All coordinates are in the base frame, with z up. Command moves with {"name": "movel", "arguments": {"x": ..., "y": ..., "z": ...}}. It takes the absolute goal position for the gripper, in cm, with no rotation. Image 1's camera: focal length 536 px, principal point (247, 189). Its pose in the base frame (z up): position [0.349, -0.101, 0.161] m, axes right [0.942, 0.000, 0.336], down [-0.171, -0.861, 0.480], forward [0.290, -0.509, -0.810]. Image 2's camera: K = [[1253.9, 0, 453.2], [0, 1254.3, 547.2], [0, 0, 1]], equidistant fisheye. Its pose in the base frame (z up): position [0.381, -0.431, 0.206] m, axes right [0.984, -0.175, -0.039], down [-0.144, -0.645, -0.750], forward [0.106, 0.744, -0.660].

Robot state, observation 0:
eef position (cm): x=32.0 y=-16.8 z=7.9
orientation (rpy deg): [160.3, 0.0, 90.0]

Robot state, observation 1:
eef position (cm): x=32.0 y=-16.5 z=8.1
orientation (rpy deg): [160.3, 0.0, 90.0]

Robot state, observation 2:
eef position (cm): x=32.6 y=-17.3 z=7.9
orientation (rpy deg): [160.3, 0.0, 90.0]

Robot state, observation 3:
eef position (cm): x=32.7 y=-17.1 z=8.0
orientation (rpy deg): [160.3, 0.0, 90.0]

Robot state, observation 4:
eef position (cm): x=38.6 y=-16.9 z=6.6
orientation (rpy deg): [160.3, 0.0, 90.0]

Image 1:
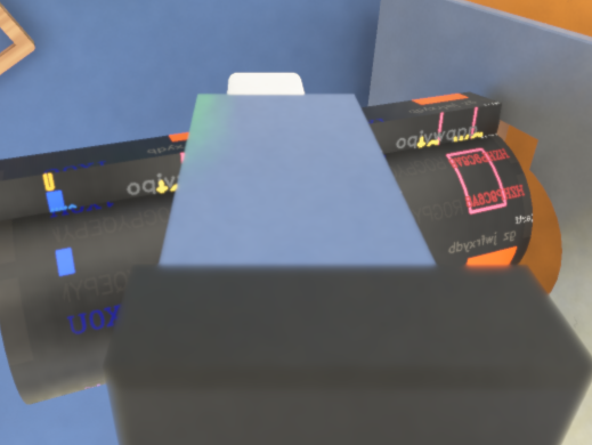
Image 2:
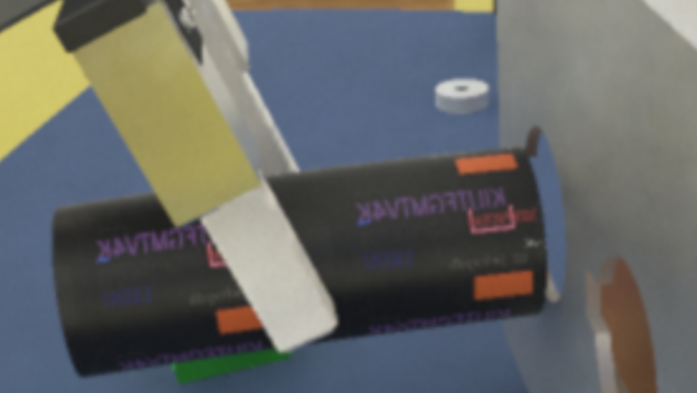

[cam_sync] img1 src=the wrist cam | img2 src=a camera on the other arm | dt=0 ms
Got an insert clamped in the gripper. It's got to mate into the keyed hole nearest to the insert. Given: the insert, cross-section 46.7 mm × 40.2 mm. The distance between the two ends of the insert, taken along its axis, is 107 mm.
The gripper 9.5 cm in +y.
{"name": "movel", "arguments": {"x": 38.6, "y": -7.4, "z": 6.6}}
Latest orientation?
[160.3, 0.0, 90.0]
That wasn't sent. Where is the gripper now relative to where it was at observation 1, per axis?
x=6.6 y=-0.4 z=-1.5
